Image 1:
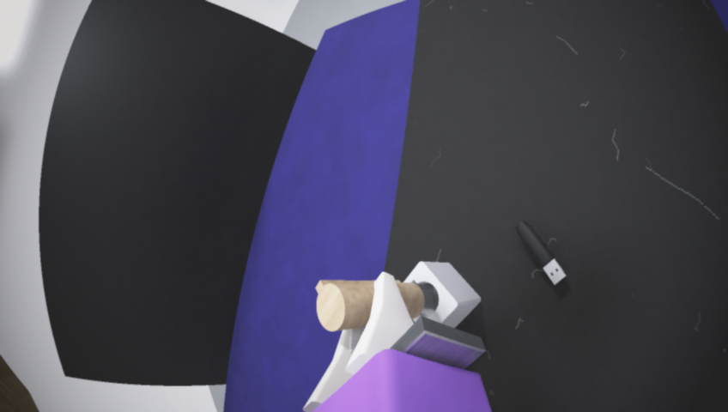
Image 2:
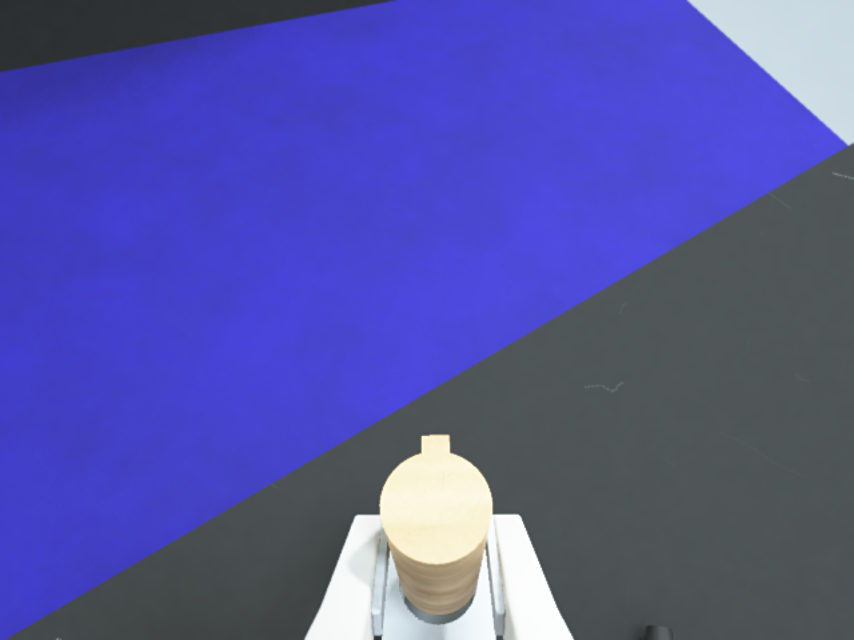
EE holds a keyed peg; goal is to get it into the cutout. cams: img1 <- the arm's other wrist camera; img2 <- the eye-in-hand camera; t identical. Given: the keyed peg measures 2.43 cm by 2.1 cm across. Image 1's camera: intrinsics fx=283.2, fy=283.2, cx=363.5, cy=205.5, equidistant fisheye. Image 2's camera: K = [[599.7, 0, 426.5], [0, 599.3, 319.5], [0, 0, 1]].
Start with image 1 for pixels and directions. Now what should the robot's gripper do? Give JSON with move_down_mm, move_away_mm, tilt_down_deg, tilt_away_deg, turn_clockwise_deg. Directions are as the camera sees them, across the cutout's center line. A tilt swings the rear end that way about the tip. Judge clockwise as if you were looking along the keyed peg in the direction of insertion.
{"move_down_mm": 0.1, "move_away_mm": 0.2, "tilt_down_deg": 0, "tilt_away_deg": -1, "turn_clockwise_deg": 0}
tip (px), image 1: [409, 300]
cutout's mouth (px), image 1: [423, 299]
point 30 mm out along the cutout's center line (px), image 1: [390, 302]
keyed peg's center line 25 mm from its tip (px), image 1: [377, 304]
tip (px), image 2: [438, 570]
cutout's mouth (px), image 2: [438, 581]
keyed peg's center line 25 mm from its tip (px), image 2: [437, 545]
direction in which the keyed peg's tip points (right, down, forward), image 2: [0.03, 0.57, 0.82]
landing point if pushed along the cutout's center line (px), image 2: [438, 581]
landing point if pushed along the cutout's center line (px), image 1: [423, 299]
